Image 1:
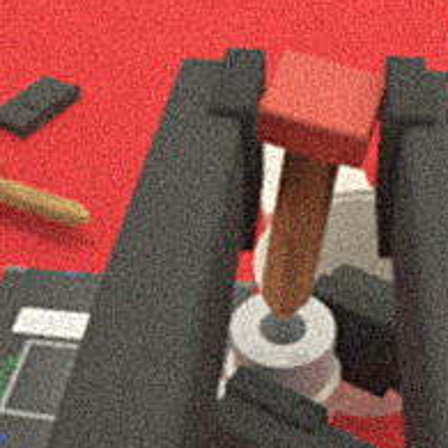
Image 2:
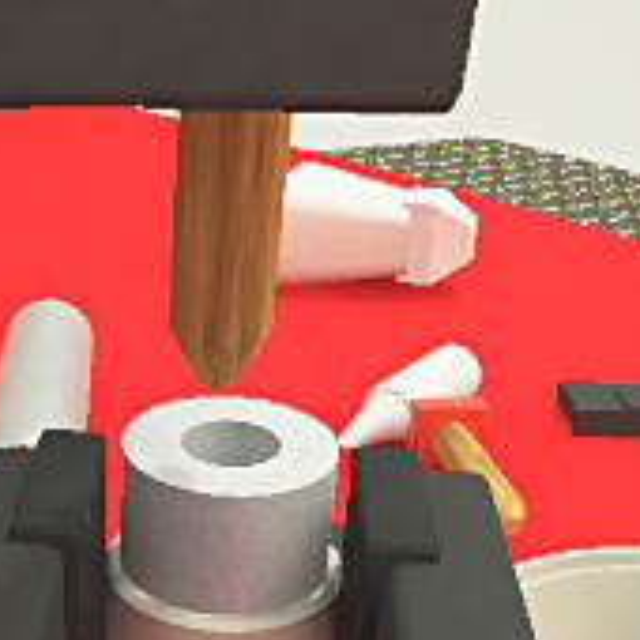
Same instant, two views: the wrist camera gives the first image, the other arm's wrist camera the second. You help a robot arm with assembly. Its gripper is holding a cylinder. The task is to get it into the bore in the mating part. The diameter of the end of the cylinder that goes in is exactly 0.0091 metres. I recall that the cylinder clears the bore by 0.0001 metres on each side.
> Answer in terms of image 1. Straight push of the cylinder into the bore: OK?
Not yet. Tilt the cylinder's back end 7 degrees left and 3 degrees away from the camera, pivoting on its tip. Shift the cylinder 1.9 mm away from the camera. Then guide it straight in.
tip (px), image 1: (281, 310)
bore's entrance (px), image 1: (282, 327)
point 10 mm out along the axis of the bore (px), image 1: (283, 292)
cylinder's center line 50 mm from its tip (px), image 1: (324, 97)
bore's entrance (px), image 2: (230, 442)
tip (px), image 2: (215, 375)
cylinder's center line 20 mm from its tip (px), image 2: (231, 167)
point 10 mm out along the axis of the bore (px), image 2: (236, 342)
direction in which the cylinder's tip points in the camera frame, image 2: [-0.09, 0.82, 0.56]
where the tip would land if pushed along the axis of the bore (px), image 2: (211, 446)
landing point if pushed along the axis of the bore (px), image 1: (281, 334)
